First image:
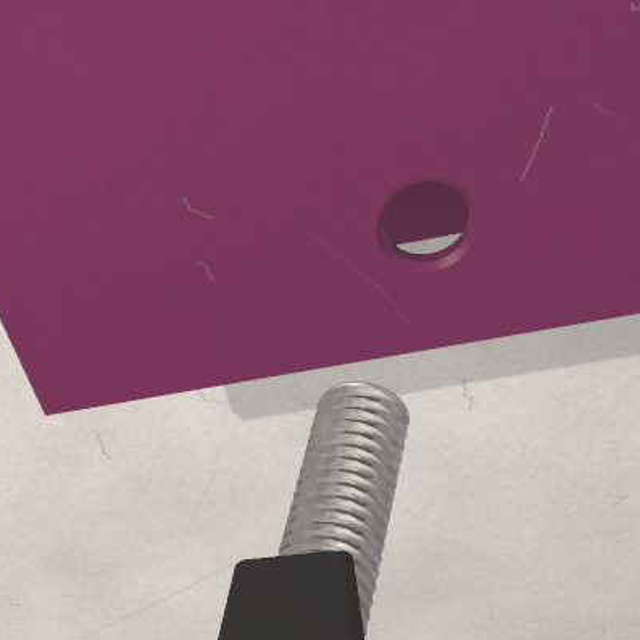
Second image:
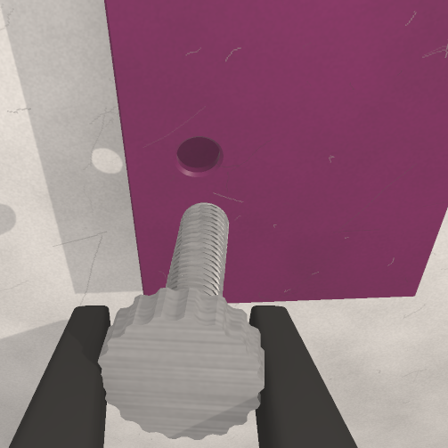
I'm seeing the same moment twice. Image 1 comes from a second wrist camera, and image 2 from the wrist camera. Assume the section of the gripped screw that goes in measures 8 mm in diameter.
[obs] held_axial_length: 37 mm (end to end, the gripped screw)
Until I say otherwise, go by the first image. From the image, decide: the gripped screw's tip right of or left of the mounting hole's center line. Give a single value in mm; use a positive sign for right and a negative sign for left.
-7.4

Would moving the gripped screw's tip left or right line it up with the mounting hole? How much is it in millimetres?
Right, 7.4 mm

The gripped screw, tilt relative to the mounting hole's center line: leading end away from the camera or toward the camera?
Toward

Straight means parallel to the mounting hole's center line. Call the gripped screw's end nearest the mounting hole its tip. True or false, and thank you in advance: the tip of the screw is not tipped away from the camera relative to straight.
True

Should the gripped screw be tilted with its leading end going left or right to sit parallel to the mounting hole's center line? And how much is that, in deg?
Left, 13.3°
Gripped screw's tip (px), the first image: x=363, y=412
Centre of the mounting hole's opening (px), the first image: x=427, y=226
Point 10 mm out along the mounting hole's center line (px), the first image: x=435, y=283
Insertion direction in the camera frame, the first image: [0.00, -0.75, 0.66]
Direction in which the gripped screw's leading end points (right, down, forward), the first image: [0.21, -0.83, 0.51]
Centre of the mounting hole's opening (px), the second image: x=198, y=157
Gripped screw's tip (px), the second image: x=204, y=223
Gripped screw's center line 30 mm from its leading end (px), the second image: x=185, y=342
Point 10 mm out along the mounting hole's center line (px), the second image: x=200, y=189
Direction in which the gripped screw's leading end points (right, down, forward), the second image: [0.13, -0.58, 0.81]
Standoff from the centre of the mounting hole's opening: 27.2 mm
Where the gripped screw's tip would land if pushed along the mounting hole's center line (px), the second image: x=199, y=125
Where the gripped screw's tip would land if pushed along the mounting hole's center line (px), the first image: x=352, y=238
